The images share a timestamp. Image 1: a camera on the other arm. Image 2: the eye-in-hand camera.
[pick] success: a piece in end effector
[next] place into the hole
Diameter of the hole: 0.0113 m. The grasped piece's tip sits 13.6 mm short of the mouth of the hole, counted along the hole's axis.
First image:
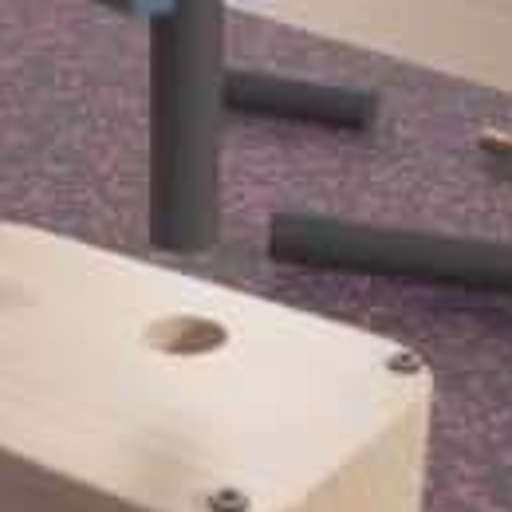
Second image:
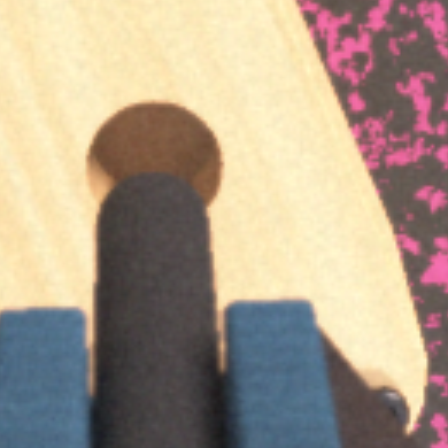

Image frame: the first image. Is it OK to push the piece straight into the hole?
Yes. It's lined up and straight, so slide it straight in.
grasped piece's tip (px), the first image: (184, 239)
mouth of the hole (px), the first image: (184, 335)
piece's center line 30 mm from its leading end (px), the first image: (187, 4)
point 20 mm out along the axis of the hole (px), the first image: (187, 191)
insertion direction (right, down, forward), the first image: [0.01, 0.90, 0.43]
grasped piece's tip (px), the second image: (152, 227)
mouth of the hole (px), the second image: (154, 167)
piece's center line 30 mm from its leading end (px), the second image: (157, 389)
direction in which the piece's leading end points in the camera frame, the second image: [-0.01, -0.12, 0.99]
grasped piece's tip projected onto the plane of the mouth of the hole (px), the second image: (150, 167)
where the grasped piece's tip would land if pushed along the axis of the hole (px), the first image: (182, 335)
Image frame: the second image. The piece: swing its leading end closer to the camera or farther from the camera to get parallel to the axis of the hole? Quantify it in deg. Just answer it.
0.0°
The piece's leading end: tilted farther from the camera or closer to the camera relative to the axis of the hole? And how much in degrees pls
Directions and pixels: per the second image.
0.0°
